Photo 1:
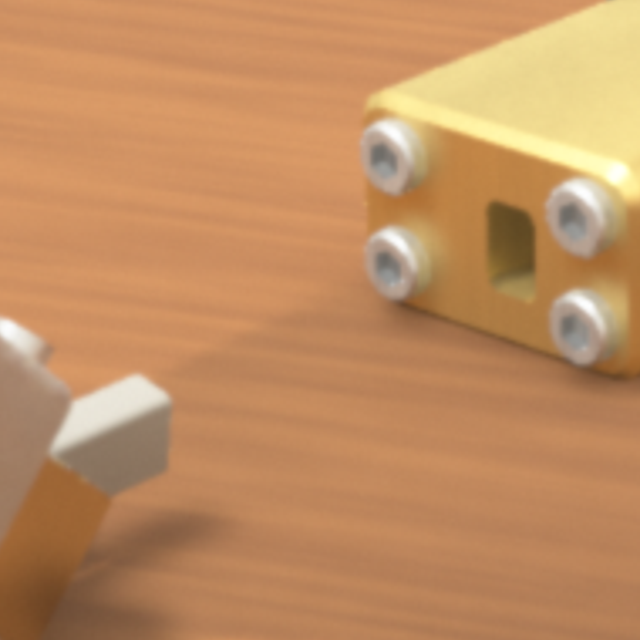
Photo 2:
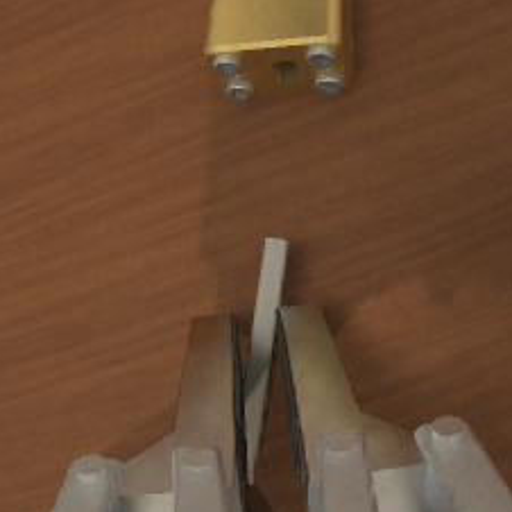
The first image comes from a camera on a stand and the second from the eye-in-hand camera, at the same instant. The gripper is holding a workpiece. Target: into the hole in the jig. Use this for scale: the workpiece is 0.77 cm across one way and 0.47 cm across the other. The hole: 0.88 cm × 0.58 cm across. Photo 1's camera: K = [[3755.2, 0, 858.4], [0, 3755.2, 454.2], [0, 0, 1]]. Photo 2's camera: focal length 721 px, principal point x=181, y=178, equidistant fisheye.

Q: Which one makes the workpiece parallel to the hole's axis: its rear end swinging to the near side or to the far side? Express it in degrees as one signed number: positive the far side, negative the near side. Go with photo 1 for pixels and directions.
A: -4
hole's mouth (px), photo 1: x=511, y=250
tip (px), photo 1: x=152, y=422
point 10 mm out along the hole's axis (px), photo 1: x=434, y=286
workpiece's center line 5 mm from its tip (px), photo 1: x=103, y=445
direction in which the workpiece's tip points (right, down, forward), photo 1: [0.64, -0.36, 0.68]
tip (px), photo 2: x=277, y=244
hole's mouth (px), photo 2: x=287, y=72
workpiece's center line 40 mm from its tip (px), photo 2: x=247, y=437
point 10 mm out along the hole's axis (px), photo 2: x=285, y=107
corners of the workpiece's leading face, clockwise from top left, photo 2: x=265, y=236, x=288, y=239, x=288, y=252, x=267, y=249
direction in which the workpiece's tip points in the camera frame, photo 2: [0.18, -0.89, 0.41]
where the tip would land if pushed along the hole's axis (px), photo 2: x=290, y=73
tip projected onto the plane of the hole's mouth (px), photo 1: x=516, y=255
